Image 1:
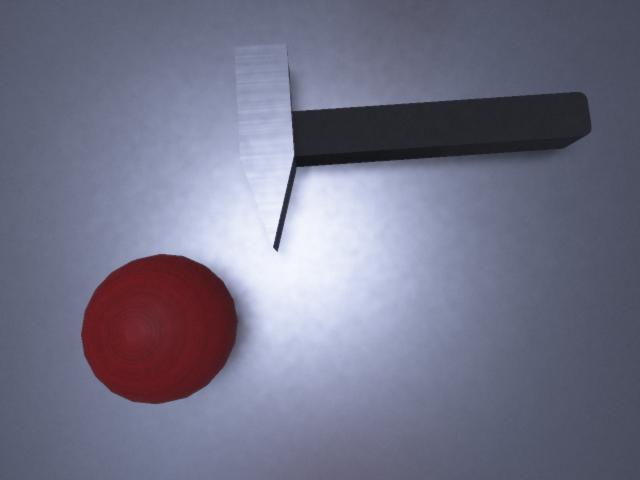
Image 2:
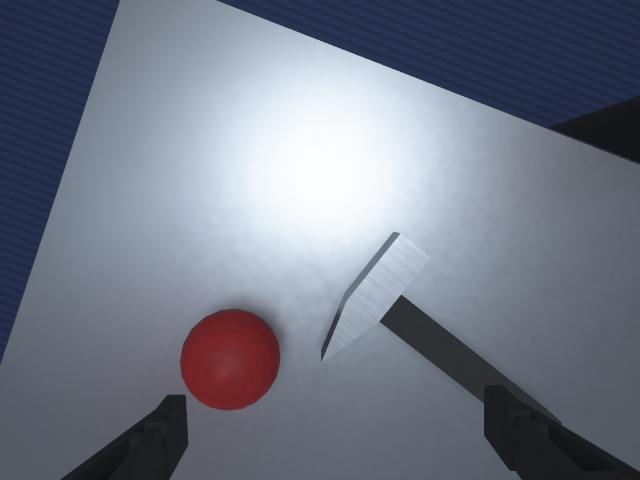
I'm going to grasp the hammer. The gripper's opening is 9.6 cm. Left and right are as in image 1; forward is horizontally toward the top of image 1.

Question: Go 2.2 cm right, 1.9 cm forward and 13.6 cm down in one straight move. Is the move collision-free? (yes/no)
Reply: yes
